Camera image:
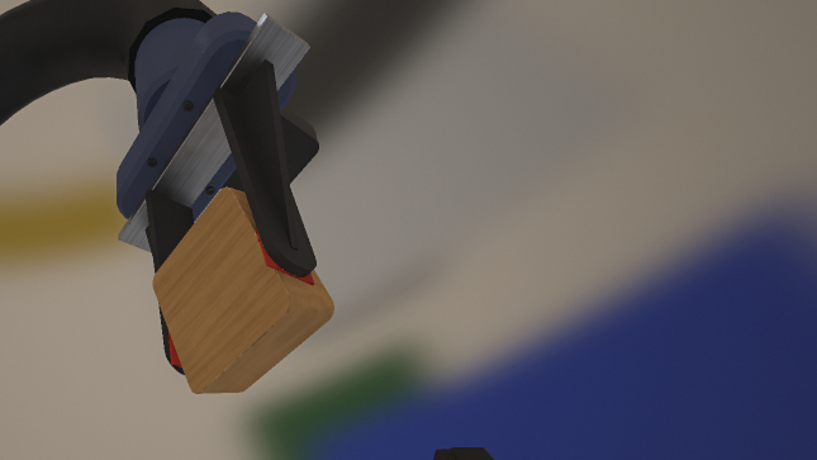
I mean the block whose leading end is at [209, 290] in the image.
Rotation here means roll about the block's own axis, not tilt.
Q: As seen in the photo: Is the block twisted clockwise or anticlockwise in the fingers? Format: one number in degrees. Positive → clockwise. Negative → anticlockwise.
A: 0
